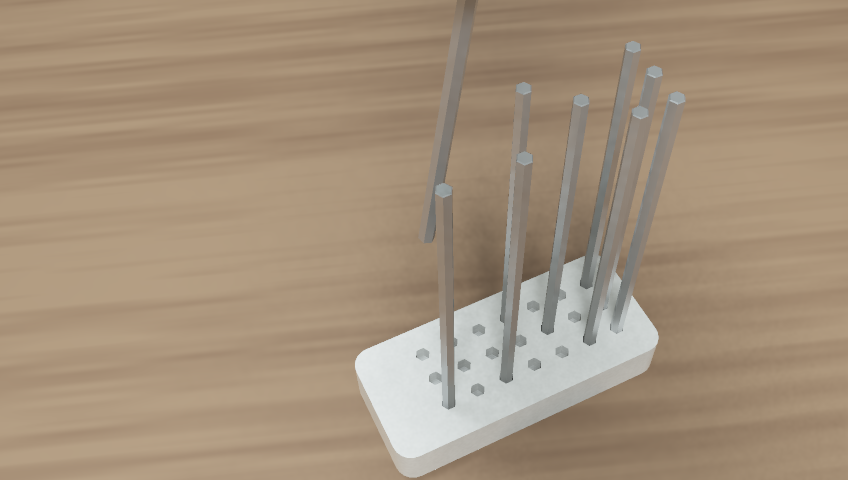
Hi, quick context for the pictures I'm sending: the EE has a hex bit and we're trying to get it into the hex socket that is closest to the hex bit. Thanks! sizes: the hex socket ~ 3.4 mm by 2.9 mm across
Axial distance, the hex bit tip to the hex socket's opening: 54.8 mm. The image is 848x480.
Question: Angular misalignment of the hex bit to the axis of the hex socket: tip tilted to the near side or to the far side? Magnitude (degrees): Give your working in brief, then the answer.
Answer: If it were straight, the hex bit would be seen about 35° from end-on
It's seen about 40° from end-on
Its rear end leans 40 - 35 = 5° to the far side, so its tip points to the near side
Final answer: near side, 5°
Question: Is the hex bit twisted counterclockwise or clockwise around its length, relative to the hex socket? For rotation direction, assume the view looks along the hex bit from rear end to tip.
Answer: clockwise
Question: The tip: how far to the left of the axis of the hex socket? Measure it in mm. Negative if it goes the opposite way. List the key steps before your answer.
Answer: Tip at x=426, y=238, hex socket at x=435, y=378
Gap along the axis ≈ 54.8 mm
Pushed straight in, it lands at x=433, y=378
Its miss has a component of 2.1 px left
Scale that way ≈ 4.47 px/mm
Offset = 2.1 / 4.47 = 0.5 mm
Final answer: 0.5
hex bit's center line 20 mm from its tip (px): x=440, y=159
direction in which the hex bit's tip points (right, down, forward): [-0.11, 0.63, 0.77]
